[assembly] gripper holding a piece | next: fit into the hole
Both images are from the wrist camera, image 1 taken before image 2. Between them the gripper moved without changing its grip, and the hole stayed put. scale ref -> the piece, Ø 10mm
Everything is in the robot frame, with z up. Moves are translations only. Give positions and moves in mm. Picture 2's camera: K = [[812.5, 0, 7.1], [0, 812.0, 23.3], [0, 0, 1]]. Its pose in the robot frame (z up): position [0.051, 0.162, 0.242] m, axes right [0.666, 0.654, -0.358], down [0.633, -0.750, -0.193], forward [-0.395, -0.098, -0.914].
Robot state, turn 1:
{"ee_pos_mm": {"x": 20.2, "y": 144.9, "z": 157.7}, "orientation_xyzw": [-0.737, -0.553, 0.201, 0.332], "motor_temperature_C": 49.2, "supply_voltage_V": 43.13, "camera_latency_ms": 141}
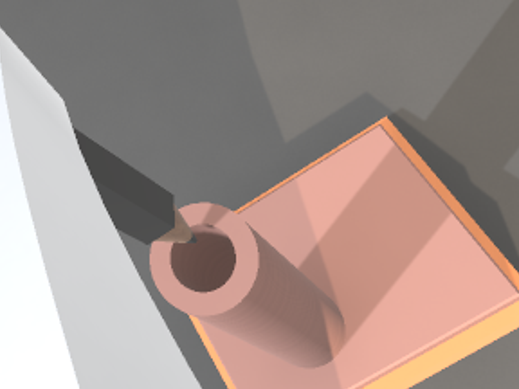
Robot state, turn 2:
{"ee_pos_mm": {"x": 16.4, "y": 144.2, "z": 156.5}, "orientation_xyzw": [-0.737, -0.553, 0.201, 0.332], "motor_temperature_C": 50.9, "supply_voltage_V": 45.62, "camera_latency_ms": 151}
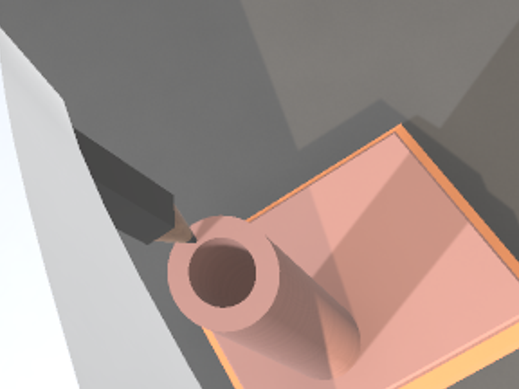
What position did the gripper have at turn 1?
{"x": 20.2, "y": 144.9, "z": 157.7}
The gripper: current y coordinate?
144.2 mm
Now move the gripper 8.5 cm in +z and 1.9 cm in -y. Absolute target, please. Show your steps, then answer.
Now at {"x": 16.4, "y": 144.2, "z": 156.5}
Move by {"x": 0.0, "y": -19.0, "z": 85.0}
x: 16.4 + 0.0 = 16.4
y: 144.2 - 19.0 = 125.2
z: 156.5 + 85.0 = 241.5
=> {"x": 16.4, "y": 125.2, "z": 241.5}
